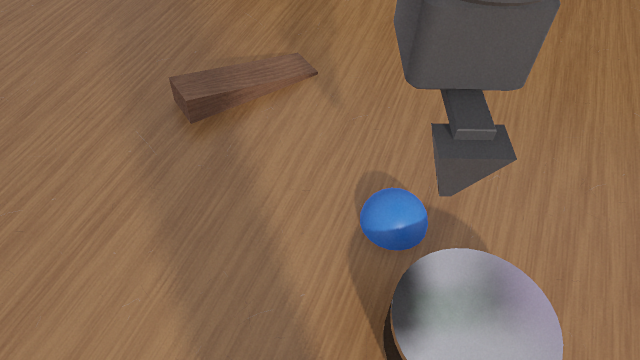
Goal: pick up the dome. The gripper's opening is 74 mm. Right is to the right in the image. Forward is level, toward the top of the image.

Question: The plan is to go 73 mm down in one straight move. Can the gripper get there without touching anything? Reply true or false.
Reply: false
